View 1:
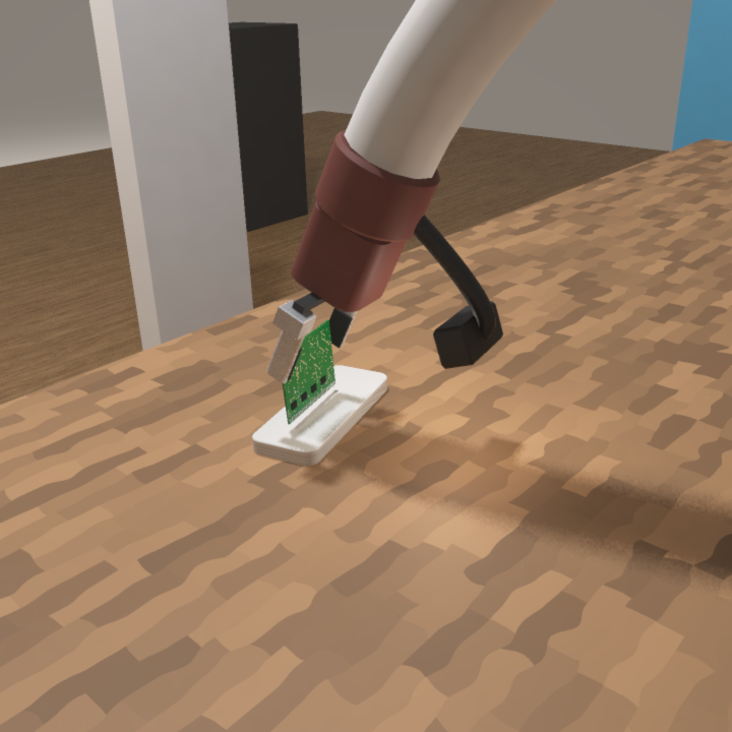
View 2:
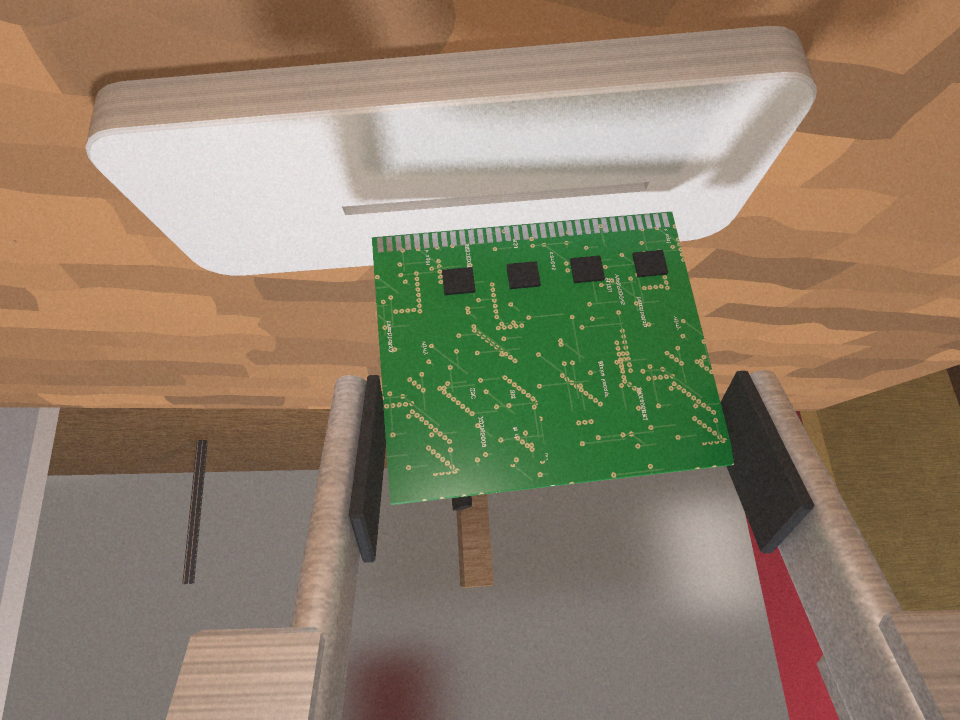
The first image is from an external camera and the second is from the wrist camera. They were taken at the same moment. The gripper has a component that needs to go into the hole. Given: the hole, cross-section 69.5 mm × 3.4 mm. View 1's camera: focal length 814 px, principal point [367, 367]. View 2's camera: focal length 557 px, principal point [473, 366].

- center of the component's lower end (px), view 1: [312, 403]
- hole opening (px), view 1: [317, 408]
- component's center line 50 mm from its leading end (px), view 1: [305, 346]
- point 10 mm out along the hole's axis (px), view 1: [316, 397]
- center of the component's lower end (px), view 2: [524, 225]
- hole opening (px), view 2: [494, 198]
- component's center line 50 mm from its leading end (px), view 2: [559, 446]
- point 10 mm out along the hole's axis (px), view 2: [498, 236]
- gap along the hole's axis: 7.5 mm
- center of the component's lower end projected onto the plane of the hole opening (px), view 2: [520, 197]
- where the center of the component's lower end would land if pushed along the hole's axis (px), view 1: [313, 411]
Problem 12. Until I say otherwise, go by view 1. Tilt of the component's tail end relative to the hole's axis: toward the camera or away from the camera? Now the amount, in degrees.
toward, 2°
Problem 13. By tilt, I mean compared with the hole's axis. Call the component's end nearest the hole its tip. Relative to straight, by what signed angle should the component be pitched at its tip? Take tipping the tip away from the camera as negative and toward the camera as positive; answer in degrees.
+2°
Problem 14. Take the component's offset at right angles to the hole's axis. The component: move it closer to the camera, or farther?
Farther
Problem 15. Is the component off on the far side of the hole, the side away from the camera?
No
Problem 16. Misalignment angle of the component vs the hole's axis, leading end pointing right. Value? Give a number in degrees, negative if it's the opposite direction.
+3
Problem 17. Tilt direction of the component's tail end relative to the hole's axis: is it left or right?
left
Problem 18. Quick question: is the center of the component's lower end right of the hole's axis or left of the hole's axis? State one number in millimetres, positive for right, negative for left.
-3.2
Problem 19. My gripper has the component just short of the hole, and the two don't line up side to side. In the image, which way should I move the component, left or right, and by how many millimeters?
Right, 3.2 mm
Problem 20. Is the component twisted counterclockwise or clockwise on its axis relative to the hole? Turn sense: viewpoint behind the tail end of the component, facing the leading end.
clockwise
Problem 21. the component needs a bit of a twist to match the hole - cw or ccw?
ccw
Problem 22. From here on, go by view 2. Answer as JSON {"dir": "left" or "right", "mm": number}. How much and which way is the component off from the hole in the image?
{"dir": "right", "mm": 6.0}
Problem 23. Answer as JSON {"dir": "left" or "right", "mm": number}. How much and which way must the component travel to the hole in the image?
{"dir": "left", "mm": 6.0}
